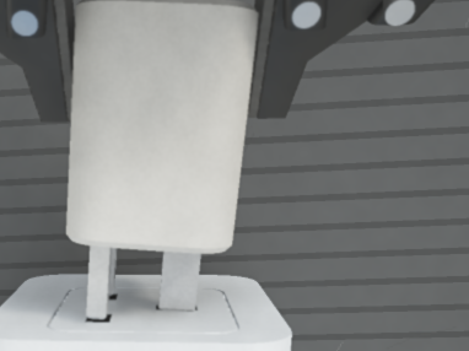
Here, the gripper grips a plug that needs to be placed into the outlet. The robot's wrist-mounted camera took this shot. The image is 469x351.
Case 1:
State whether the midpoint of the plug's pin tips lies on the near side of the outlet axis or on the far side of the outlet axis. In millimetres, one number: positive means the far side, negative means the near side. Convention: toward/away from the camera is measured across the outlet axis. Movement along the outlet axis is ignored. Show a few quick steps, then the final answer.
Tip at x=143, y=306, outlet at x=143, y=307
Gap along the axis ≈ 0.9 mm
Pushed straight in, it lands at x=143, y=310
Its miss has a component of 3.3 px to the near side
Scale that way ≈ 1.0 px/mm
Offset = 3.3 / 1.0 = 3.3 mm
Answer: -3.3
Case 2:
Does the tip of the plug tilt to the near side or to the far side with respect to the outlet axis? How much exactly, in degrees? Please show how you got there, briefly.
If it were straight, the plug would be seen about 77° from end-on
It's seen about 76° from end-on
Its rear end leans 77 - 76 = 1° to the near side, so its tip points to the far side
Answer: Far side, 1°
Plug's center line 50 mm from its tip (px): x=162, y=68
